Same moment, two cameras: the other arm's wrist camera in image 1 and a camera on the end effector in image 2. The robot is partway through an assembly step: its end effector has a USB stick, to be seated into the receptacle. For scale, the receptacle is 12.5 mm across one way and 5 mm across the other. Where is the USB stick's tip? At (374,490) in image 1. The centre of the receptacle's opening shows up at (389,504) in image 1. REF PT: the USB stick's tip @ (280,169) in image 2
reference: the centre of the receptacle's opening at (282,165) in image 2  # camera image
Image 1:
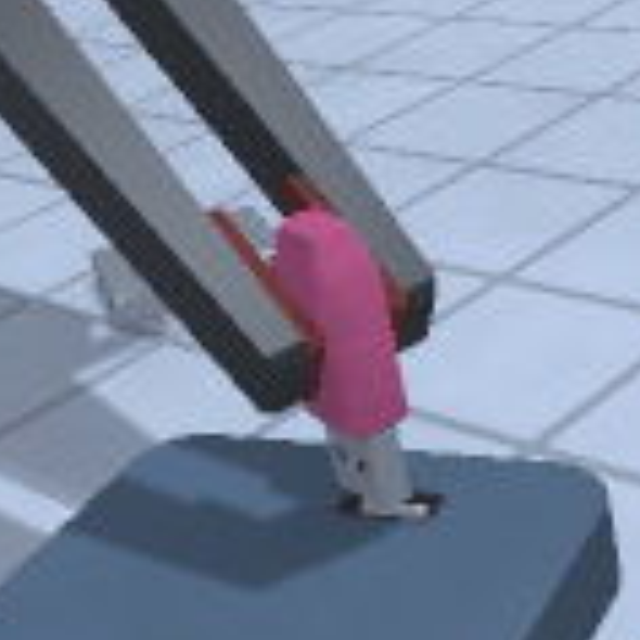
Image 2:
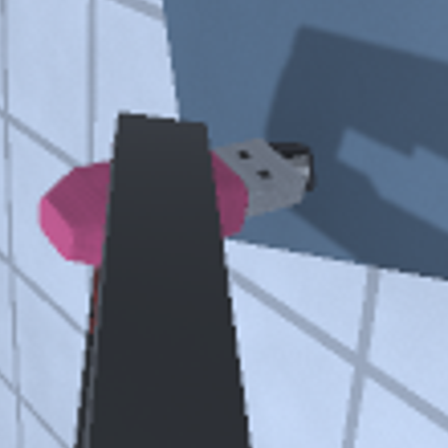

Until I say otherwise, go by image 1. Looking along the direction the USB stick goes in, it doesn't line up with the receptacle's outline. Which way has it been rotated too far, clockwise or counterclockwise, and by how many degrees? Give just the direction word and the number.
clockwise 30
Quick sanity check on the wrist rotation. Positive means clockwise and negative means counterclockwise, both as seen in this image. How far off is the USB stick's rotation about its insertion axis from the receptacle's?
30°
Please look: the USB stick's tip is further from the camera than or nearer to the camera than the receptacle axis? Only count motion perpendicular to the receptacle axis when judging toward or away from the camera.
Further
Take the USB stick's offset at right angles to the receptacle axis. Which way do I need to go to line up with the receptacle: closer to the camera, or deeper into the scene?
Closer to the camera.
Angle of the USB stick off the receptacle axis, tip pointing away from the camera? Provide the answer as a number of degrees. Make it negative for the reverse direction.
0
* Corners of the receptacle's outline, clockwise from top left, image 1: (357,490), (439,498), (423,519), (340,510)
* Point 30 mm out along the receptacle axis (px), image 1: (343,302)
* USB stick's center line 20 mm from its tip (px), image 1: (344,357)
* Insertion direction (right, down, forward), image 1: [0.17, 0.89, 0.42]
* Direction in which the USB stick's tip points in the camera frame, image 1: [0.17, 0.89, 0.42]
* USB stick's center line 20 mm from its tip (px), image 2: (172,197)
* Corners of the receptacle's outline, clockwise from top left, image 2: (256,148), (307,151), (310,184), (260,178)
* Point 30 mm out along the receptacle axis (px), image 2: (116,208)
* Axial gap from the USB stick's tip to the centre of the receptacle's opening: 2.0 mm
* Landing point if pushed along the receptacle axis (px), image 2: (290,166)
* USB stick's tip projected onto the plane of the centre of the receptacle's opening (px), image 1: (377,502)
